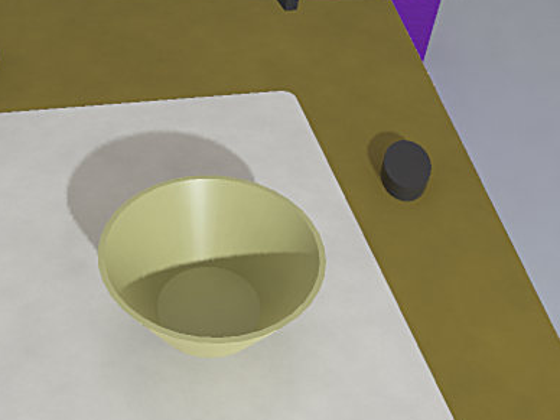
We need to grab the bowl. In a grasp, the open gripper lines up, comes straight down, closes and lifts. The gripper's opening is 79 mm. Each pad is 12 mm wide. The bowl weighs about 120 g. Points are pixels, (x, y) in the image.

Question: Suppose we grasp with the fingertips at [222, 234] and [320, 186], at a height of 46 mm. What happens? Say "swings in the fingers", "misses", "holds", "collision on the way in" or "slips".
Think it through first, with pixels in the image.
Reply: Way in: clear.
The fingers overlap it by 8 mm from their tips.
Width at the pads: 11 mm
Once gripped, the pads press on it about 15° from head-on.
Weight: about 120 g
Center of mass: [210, 284], 61 mm horizontally from the middle of where it's gripped
That's more twist than the pads can resist.
Answer: swings in the fingers
